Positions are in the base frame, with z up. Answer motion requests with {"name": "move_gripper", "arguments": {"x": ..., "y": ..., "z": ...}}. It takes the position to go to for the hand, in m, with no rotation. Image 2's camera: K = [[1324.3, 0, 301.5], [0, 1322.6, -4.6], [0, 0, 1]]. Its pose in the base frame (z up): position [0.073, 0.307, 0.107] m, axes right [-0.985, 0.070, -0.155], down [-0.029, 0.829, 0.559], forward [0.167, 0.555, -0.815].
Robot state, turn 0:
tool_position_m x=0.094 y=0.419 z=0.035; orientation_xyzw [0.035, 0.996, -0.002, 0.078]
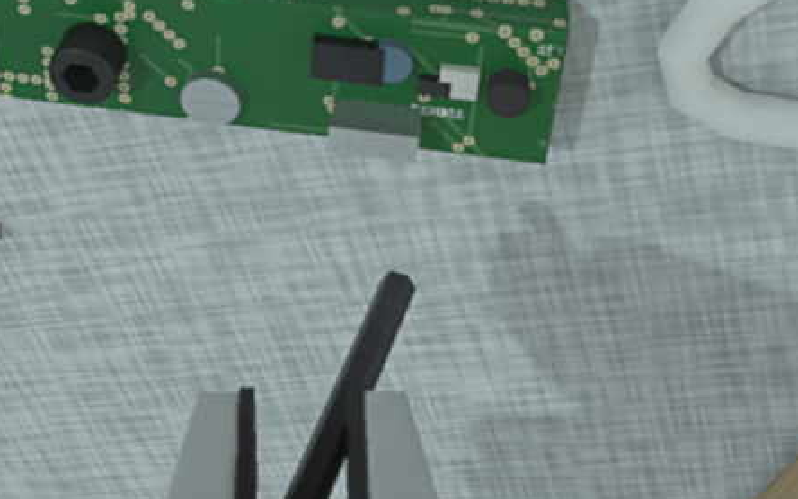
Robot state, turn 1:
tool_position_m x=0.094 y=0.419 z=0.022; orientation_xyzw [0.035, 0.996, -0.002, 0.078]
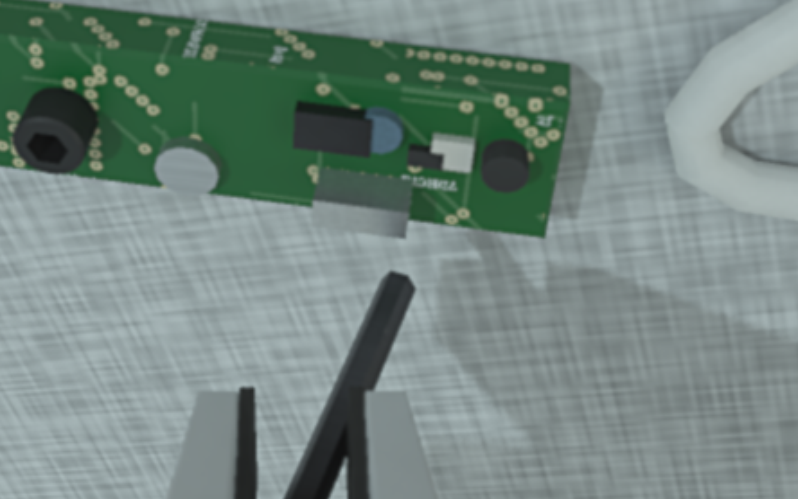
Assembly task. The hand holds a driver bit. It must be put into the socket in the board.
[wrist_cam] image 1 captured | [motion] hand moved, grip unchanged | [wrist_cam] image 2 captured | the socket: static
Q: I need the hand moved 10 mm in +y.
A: {"name": "move_gripper", "arguments": {"x": 0.094, "y": 0.429, "z": 0.022}}
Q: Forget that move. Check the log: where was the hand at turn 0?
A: x=0.094 y=0.419 z=0.035
